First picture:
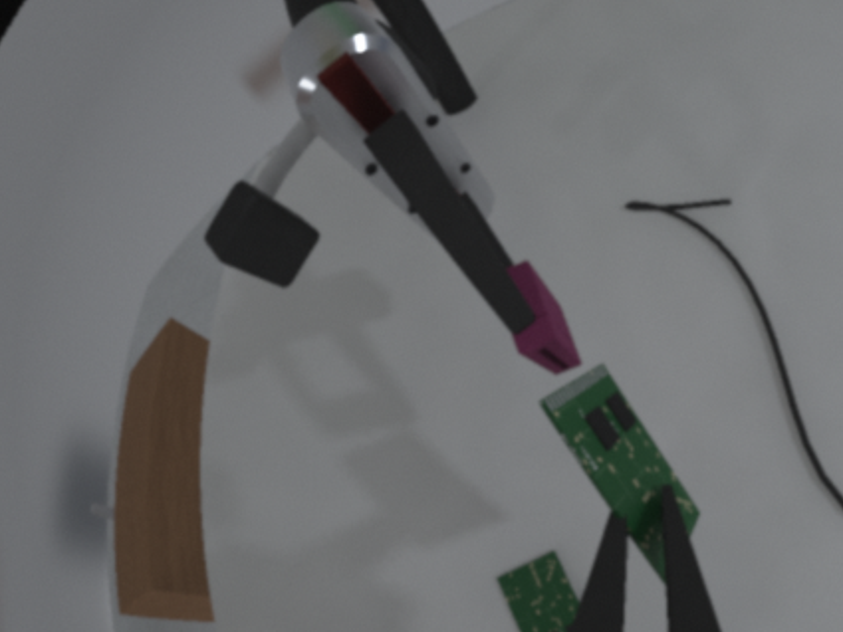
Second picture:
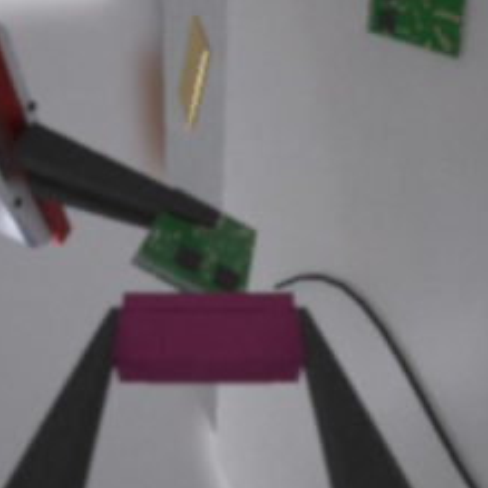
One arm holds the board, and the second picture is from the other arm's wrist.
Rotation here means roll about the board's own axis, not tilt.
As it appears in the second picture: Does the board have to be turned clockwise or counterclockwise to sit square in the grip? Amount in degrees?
23° counterclockwise
